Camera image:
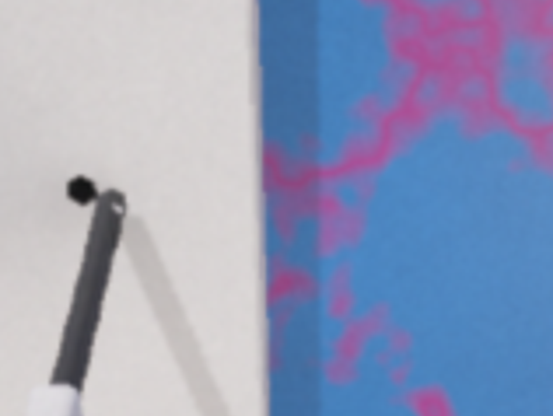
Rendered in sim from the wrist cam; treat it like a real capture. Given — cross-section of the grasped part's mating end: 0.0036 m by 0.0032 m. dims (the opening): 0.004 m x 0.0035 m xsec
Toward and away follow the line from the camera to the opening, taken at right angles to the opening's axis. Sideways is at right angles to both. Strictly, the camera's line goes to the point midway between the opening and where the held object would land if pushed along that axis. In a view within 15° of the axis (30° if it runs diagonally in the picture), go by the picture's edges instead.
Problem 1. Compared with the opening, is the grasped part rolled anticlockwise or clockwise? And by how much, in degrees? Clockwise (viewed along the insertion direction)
Can't tell exactly from this view: somewhere between 13° clockwise and 15° anticlockwise. I'd look again from closer, or from another side.
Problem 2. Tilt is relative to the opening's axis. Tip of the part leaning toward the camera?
Yes
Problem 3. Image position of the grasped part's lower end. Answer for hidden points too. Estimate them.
x=113, y=199
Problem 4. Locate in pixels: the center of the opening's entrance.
x=82, y=190
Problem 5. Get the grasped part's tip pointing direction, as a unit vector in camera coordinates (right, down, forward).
[0.00, -0.69, 0.73]
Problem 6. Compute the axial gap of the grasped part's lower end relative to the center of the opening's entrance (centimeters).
0.1 cm
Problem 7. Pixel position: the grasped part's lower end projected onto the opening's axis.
x=79, y=194
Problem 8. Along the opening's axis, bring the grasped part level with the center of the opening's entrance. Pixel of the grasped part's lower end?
x=115, y=195
